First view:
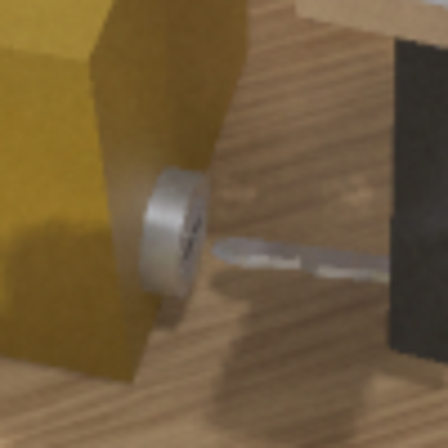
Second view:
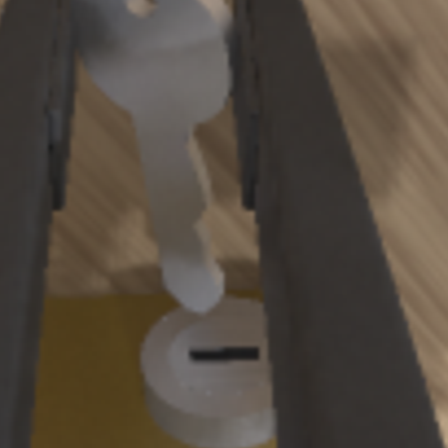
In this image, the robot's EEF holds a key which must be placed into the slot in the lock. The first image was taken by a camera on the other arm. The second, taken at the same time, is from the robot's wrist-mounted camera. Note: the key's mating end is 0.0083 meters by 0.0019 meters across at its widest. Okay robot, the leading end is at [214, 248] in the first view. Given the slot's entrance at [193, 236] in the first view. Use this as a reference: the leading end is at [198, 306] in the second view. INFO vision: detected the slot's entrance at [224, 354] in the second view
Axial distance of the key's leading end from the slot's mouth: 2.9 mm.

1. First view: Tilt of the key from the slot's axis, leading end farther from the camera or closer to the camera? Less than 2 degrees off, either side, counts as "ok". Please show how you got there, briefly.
If it were straight, the key would be seen about 80° from end-on
It's seen about 83° from end-on
Its tail end leans 83 - 80 = 3° farther from the camera, so its leading end points closer to the camera
Answer: Closer
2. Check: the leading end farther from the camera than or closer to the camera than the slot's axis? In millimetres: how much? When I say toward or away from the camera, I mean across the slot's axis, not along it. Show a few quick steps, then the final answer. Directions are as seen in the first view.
The first view: leading end at [214, 248], slot at [193, 236]
The second view: leading end at [198, 306], slot at [224, 354]
Let g be the gap along the axis, d the offset away from the first view's camera, and s the offset downward in the first view
s ≈ 1.3 mm
In the first view it looks 4.2 mm out along the axis: 0.98 g + 0.2 d = 4.2
In the second view it looks -3.2 mm across the axis (right is positive): -0.62 d + 0.78 s = -3.2
Solving: g = 2.9 mm, d = 6.8 mm
Answer: Farther, 6.8 mm
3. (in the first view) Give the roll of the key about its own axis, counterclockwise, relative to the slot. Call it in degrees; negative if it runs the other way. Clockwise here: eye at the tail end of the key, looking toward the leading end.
-30
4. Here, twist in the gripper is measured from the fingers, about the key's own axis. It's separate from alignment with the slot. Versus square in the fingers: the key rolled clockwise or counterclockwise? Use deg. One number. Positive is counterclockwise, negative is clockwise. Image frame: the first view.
-30
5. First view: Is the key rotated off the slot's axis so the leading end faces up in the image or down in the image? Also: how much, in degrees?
Down, 4 degrees
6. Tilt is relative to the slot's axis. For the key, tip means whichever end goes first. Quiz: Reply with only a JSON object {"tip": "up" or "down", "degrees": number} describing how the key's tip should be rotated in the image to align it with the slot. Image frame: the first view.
{"tip": "up", "degrees": 4}
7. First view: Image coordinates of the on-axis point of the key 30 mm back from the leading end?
[382, 269]
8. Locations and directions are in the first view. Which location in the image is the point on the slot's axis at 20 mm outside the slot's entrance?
[305, 258]
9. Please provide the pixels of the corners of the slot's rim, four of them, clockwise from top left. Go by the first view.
[199, 212], [200, 221], [186, 260], [185, 251]
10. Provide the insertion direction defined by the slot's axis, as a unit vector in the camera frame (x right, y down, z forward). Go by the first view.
[-0.97, -0.21, 0.15]
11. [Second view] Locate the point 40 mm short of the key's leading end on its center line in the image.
[156, 52]
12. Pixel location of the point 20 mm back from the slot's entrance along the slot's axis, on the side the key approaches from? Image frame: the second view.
[221, 240]
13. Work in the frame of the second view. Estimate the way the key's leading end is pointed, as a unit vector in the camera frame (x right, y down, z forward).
[0.14, 0.83, 0.53]
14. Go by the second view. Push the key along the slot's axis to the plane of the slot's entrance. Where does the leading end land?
[199, 322]
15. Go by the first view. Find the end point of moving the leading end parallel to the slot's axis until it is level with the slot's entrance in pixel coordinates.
[199, 245]
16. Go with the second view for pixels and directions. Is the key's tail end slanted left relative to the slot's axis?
Yes
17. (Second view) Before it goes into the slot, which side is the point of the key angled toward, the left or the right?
It's angled toward the right.
